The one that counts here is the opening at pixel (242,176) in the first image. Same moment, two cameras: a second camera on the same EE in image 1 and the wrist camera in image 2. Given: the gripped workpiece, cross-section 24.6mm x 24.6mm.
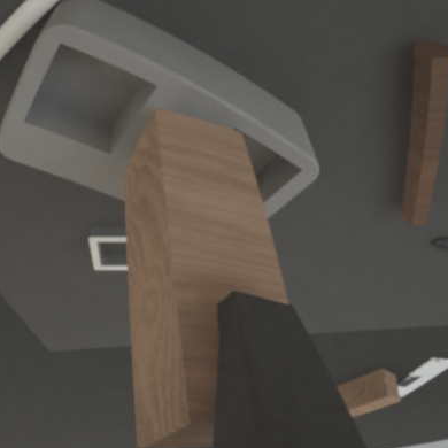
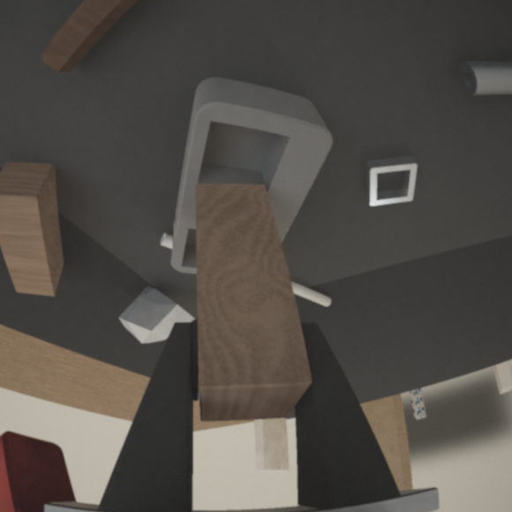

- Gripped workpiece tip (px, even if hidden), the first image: [180, 151]
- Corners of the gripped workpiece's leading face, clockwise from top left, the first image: [156, 107], [238, 132], [200, 187], [126, 170]
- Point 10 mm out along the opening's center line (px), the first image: [246, 199]
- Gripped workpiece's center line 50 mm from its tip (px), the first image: [204, 311]
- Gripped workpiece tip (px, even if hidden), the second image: [228, 209]
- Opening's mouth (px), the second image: [241, 159]
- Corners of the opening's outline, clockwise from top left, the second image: [210, 120], [290, 137], [266, 194], [197, 183]
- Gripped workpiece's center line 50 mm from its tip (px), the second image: [241, 316]
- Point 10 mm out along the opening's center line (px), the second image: [244, 176]
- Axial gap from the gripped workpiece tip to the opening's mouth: 3 mm
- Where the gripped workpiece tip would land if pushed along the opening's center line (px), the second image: [228, 205]
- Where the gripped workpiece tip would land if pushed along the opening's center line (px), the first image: [180, 145]
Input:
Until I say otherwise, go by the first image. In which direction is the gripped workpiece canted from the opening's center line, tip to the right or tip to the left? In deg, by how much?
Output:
Left, 4°
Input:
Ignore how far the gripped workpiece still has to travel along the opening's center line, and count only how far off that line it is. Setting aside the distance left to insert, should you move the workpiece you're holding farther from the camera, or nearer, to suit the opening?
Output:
Farther
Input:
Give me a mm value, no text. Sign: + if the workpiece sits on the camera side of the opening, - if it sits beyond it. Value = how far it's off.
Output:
14
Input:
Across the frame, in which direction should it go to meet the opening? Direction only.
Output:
right
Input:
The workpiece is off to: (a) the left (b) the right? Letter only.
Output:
a
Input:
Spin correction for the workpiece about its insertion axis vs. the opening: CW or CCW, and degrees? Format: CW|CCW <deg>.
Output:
CW 10
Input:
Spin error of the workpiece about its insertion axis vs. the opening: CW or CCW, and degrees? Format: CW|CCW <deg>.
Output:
CCW 10
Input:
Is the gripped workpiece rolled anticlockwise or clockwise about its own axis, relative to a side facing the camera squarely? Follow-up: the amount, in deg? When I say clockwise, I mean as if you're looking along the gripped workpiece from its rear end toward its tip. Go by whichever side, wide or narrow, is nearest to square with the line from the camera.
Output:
Clockwise, 30°
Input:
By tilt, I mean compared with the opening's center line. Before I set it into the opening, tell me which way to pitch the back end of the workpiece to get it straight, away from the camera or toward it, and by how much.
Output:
Toward the camera by 4°
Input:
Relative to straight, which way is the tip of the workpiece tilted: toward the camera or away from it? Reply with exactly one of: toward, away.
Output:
toward
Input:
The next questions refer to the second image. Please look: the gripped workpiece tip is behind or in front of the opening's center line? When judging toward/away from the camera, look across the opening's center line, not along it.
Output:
Behind
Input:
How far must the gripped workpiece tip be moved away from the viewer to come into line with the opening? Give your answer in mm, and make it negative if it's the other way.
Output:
-21
